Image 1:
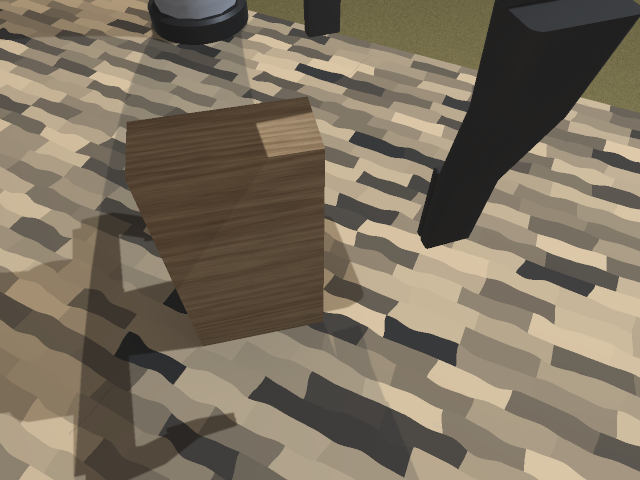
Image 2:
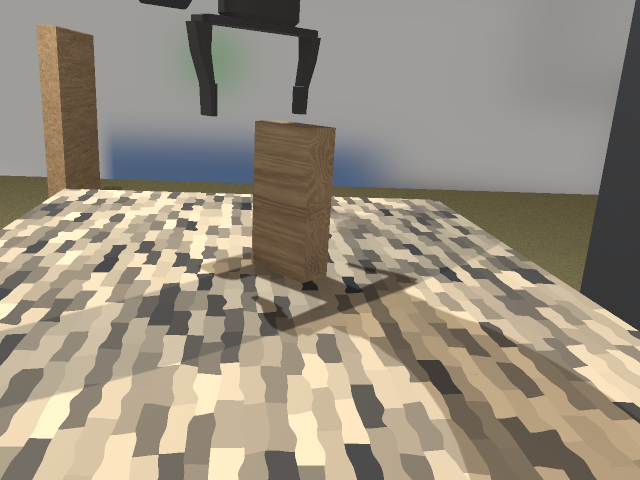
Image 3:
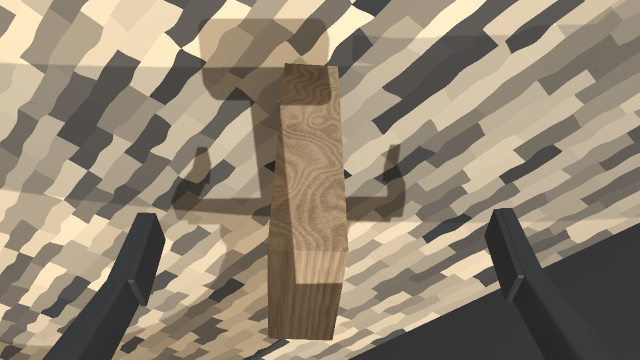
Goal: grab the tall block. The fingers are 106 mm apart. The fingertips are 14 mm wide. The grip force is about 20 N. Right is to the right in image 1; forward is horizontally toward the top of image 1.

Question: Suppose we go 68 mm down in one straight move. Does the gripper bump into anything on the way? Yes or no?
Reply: No
